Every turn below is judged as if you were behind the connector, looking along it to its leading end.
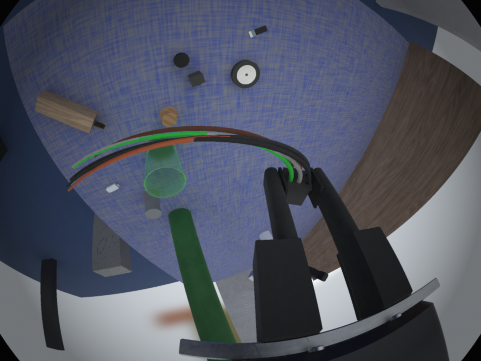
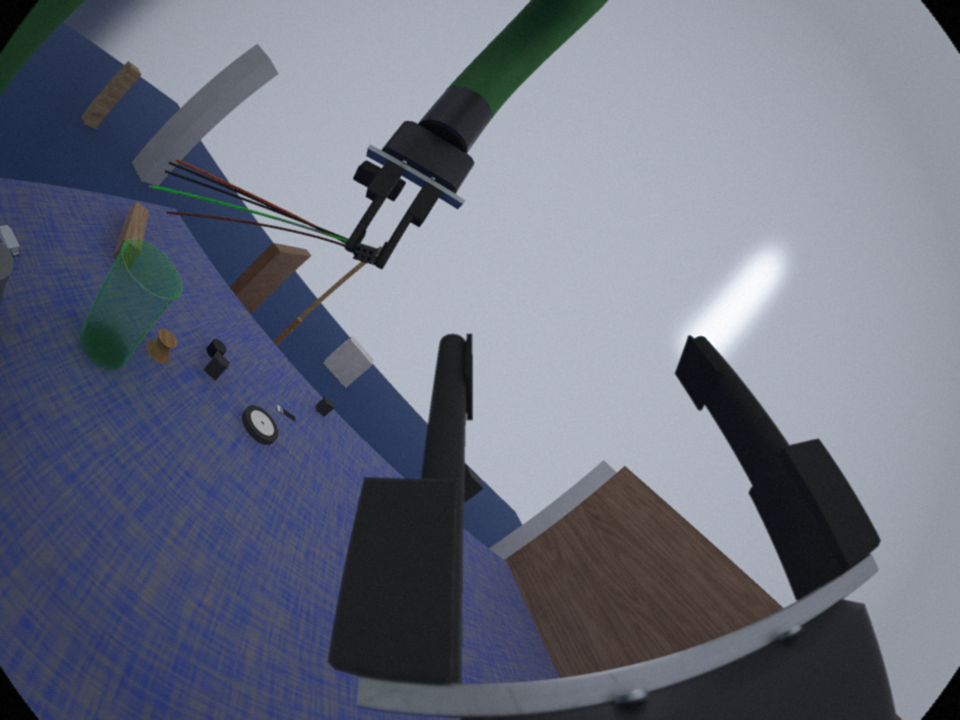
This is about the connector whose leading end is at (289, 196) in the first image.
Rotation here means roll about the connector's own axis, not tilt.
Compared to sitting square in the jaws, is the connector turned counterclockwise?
No
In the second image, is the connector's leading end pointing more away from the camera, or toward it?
Toward
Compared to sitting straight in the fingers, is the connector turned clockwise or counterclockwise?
Clockwise
